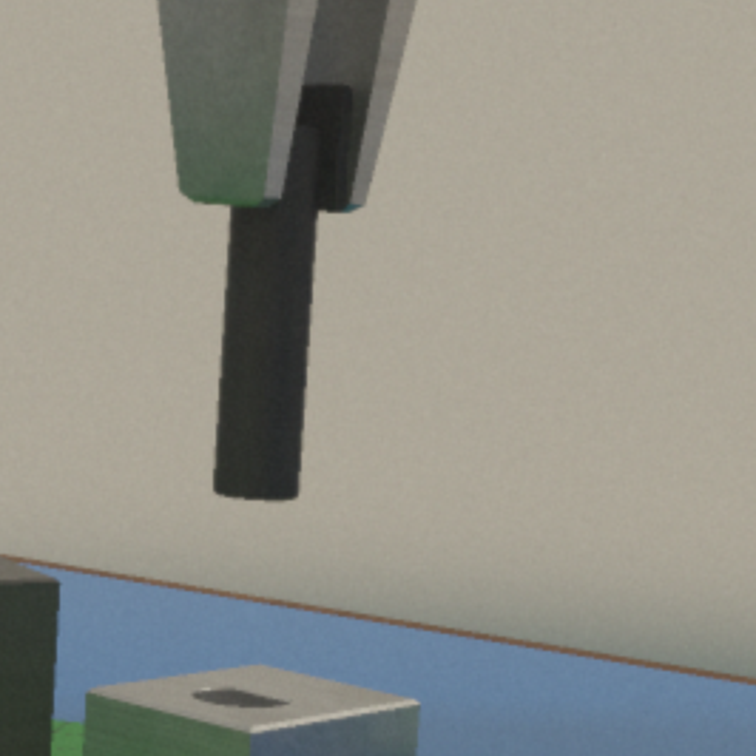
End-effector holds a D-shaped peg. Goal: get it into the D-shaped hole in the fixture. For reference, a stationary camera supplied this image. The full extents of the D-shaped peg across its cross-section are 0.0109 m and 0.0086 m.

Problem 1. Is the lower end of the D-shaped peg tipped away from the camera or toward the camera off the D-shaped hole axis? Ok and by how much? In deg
0.0 degrees
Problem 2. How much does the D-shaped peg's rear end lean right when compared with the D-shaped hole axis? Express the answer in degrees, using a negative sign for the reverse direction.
0.0
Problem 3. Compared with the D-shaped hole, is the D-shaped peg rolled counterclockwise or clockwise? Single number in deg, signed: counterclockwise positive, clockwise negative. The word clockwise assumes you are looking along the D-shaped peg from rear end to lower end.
0.0
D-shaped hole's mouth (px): [241, 697]
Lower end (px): [255, 495]
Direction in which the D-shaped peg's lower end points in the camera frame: [-0.07, 0.99, 0.13]
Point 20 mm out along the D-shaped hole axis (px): [251, 541]
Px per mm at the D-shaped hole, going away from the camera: 1.5
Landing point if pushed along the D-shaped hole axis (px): [242, 697]
